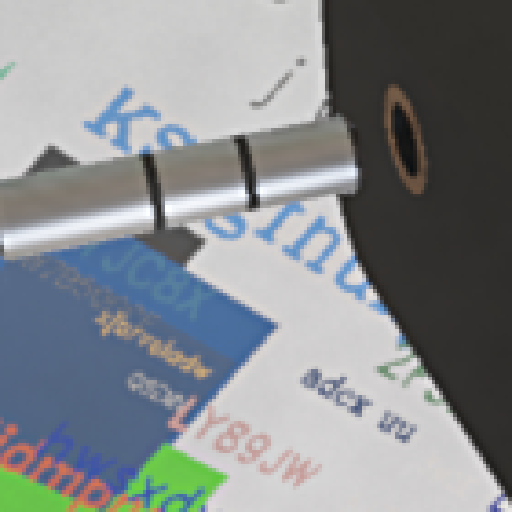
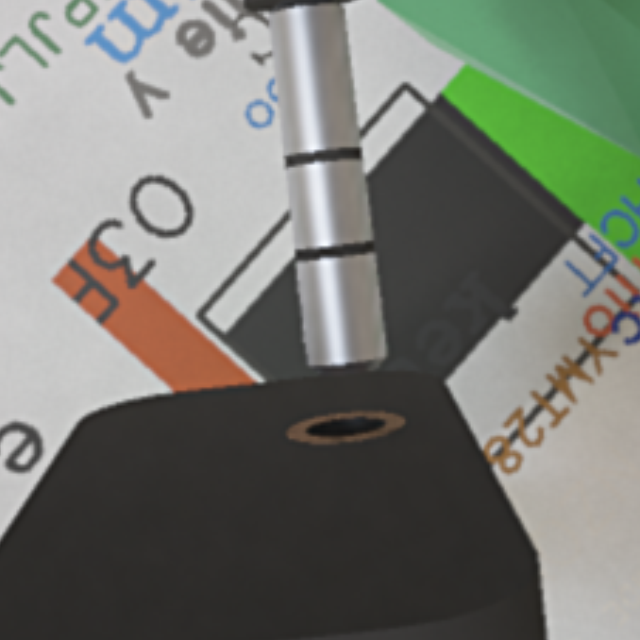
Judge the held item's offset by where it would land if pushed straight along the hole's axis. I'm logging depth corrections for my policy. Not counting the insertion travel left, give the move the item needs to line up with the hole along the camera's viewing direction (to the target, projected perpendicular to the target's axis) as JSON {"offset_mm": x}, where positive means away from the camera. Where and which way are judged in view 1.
{"offset_mm": 1}
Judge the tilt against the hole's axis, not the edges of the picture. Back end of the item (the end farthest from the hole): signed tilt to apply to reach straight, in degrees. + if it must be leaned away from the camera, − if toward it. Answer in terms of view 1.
-5°
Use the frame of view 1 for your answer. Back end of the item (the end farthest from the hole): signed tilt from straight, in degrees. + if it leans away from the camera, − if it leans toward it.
5°
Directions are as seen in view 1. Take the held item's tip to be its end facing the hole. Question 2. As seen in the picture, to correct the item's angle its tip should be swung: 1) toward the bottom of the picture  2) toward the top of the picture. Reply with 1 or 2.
2
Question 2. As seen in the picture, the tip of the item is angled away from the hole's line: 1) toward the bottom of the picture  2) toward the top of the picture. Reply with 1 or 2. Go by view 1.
1
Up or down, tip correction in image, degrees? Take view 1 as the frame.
Up 3°
